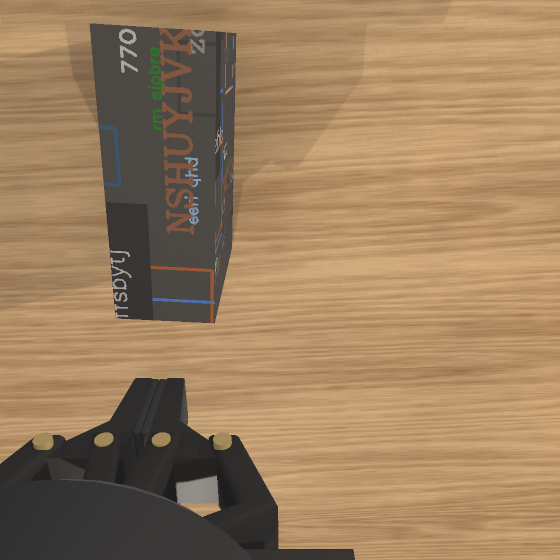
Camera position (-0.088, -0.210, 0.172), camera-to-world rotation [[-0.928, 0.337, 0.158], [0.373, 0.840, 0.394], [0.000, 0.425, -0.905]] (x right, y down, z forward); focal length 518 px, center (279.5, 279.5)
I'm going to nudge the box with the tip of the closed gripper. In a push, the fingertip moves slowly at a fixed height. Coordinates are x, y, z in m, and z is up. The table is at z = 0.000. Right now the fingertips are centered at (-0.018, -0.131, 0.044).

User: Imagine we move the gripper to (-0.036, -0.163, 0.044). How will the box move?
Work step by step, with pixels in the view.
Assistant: The push goes from (161, 398) to (166, 290).
In the view, it goes mostly up.
The center of mass is at (180, 165). Projected to the push's height, it's at (168, 180).
The push's line passes through the center of mass.
Pushing up, through the center of mass, slides it with almost no turn.
Answer: It slides along with almost no turn.

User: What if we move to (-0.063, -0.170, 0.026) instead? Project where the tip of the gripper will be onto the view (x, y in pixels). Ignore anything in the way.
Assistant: (252, 215)

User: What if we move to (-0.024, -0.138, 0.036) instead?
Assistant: (176, 360)

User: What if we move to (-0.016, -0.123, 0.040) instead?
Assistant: (170, 412)

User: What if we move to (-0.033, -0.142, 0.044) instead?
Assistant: (192, 354)

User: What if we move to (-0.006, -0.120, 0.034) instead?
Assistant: (151, 416)

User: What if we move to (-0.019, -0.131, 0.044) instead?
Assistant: (166, 397)

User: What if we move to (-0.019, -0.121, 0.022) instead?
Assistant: (191, 380)

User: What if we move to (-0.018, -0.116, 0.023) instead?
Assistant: (194, 393)
